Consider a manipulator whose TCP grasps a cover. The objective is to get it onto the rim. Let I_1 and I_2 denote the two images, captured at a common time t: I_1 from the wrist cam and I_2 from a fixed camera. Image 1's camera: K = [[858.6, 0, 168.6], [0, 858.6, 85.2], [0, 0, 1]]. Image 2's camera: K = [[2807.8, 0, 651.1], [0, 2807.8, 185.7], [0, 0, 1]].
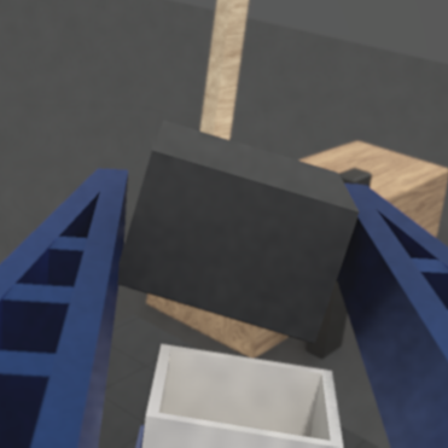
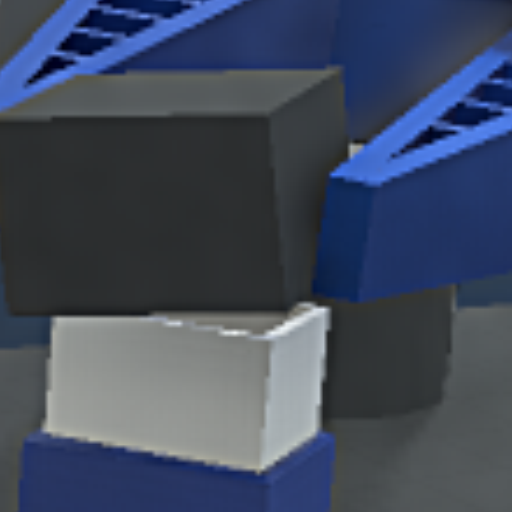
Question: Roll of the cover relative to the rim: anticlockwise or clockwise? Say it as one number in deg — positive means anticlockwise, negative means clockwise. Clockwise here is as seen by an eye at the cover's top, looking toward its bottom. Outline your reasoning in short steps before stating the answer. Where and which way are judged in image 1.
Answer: Across its bottom, its midline runs from (122, 257) to (306, 312)
Matched to the rim, that would run from (122, 256) to (307, 313)
So it's rolled about 1° anticlockwise
Answer: +1

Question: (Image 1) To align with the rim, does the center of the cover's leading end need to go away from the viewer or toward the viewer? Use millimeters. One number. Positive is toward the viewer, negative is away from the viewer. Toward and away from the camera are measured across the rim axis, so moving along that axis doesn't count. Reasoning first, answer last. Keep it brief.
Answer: Image 1: bottom at (214, 284), rim at (245, 391)
Image 2: bottom at (187, 286), rim at (194, 305)
Let g be the gap along the axis, d the offset away from image 1's camera, and s the offset to the right in image 1
s ≈ -5.7 mm
In image 1 it looks 12.6 mm out along the axis: 0.85 g + 0.53 d + 0.02 s = 12.6
In image 2 it looks 1.7 mm out along the axis: 0.97 g - 0.22 d + 0.09 s = 1.7
Solving: g = 5.7 mm, d = 14.9 mm
Answer: +14.9

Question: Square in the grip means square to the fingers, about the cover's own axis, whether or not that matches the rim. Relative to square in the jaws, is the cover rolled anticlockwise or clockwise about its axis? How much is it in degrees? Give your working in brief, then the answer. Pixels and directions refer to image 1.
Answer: Across its bottom, its midline runs from (122, 257) to (306, 312)
Square in the fingers, that would run from (121, 259) to (306, 310)
So it's rolled about 4° clockwise
Answer: Clockwise, 4°

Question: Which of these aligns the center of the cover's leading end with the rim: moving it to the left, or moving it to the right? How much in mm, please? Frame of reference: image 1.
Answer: Right, 5.7 mm

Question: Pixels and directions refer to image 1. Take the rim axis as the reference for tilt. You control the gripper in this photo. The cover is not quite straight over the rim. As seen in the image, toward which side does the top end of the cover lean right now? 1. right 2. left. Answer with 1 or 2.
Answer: 1

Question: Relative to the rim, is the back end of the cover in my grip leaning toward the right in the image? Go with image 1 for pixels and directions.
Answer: Yes

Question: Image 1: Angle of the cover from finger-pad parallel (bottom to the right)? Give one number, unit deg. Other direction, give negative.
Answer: -13

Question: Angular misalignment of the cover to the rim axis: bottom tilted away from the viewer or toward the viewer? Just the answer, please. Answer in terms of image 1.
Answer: Toward

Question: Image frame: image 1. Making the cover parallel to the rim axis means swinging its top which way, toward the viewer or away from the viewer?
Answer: Toward
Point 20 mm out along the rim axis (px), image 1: (268, 235)
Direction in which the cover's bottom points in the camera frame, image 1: [-0.28, 0.95, 0.16]
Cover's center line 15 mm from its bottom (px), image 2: (170, 122)
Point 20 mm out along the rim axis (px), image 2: (211, 99)
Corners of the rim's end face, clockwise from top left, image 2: (54, 303), (121, 273), (329, 308), (272, 340)
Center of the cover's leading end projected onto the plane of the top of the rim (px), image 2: (182, 346)
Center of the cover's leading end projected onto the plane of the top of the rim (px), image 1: (209, 322)
